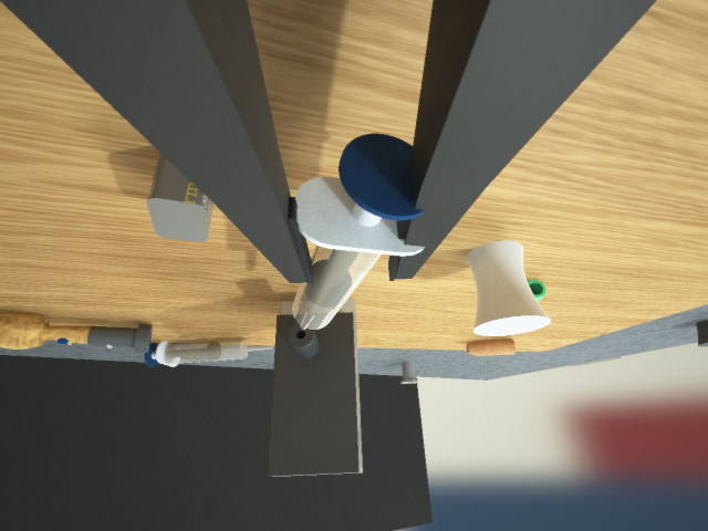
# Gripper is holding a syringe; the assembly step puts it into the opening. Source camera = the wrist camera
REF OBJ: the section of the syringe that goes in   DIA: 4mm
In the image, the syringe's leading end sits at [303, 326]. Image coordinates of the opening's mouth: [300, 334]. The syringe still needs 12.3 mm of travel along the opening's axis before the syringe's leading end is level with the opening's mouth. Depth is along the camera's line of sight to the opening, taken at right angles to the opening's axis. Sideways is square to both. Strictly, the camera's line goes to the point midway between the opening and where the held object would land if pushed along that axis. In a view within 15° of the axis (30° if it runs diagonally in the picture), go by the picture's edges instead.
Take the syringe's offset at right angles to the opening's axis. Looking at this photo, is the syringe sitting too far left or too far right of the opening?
It's sitting too far right.

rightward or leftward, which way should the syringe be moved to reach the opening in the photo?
leftward
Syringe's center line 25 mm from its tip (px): [313, 309]
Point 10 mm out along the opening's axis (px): [297, 329]
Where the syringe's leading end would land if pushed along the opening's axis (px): [307, 333]
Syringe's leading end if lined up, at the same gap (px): [297, 327]
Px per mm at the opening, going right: 2.1
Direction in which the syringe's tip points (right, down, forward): [-0.28, 0.42, 0.86]
